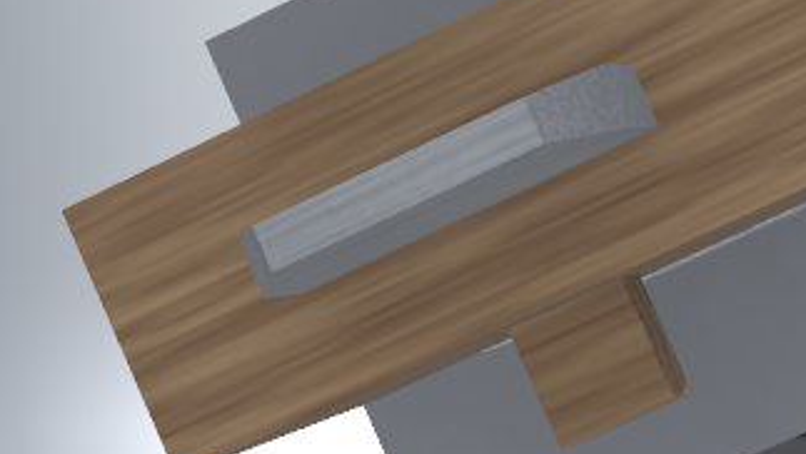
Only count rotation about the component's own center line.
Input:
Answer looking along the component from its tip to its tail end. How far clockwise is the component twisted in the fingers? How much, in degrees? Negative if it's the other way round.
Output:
-26
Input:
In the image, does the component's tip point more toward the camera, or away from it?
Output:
Toward
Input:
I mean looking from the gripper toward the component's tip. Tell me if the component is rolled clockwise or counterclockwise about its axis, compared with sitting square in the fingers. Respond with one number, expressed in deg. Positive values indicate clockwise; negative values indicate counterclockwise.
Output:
26
